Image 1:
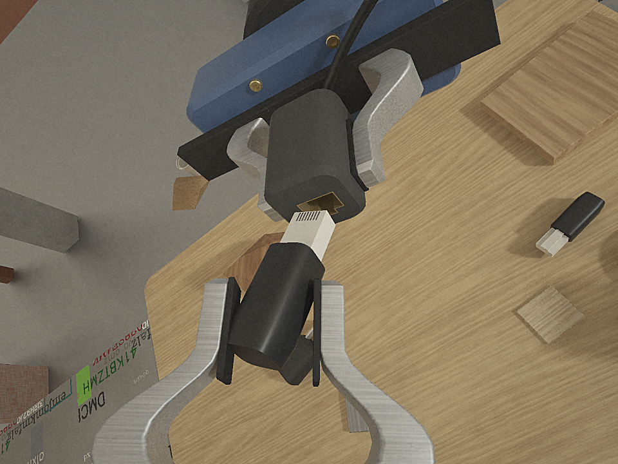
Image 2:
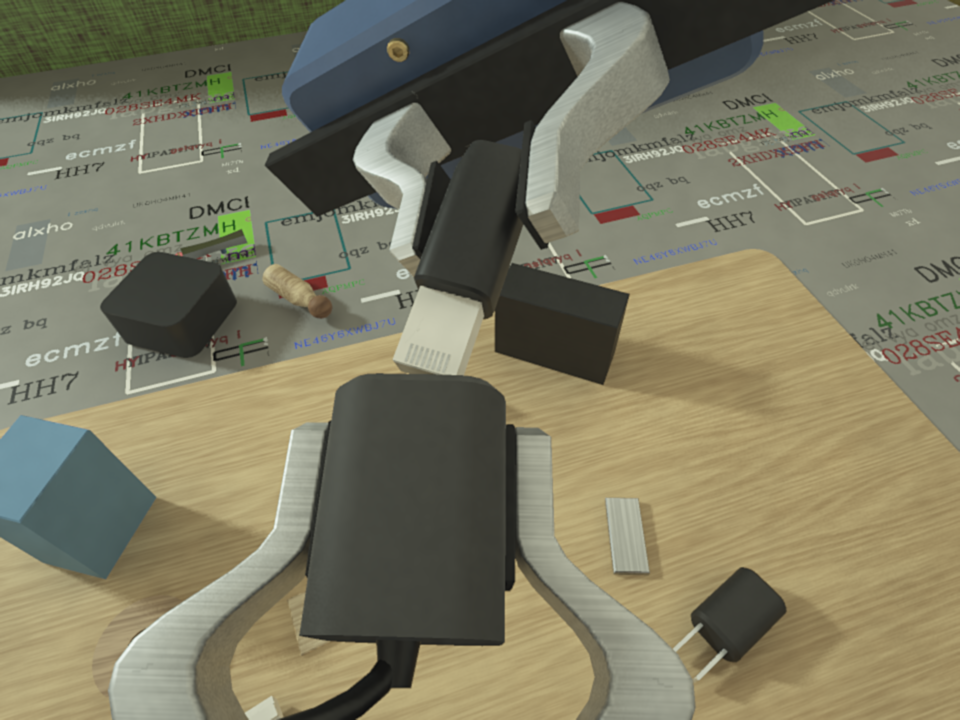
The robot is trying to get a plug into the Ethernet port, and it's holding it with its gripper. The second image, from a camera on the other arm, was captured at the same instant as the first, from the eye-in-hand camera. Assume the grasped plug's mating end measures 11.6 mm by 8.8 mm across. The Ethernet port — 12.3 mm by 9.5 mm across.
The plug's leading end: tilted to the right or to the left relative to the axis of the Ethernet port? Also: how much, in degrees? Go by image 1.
right, 20 deg
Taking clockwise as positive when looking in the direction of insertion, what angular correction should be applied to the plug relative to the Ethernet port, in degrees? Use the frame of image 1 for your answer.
-3°
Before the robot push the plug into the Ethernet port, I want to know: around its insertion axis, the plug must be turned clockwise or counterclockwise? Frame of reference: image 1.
Counterclockwise
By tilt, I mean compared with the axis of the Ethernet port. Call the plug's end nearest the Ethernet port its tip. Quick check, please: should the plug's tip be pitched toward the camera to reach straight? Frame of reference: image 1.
Yes
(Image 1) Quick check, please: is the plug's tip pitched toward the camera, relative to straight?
No
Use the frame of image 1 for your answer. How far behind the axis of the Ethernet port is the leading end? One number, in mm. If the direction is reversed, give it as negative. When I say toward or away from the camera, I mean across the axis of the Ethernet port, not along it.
-0.3
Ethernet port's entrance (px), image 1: (320, 205)
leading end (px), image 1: (315, 218)
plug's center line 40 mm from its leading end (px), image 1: (262, 337)
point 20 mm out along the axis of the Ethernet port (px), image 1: (321, 260)
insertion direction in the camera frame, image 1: [0.00, -0.82, 0.57]
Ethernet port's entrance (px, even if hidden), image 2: (417, 404)
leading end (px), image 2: (426, 375)
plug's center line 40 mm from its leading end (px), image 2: (494, 186)
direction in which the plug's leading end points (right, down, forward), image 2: [-0.31, 0.91, -0.26]
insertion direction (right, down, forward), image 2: [-0.03, 0.89, -0.46]
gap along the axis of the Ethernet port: 5.2 mm
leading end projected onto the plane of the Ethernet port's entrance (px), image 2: (424, 402)
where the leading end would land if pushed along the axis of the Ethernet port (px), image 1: (315, 204)
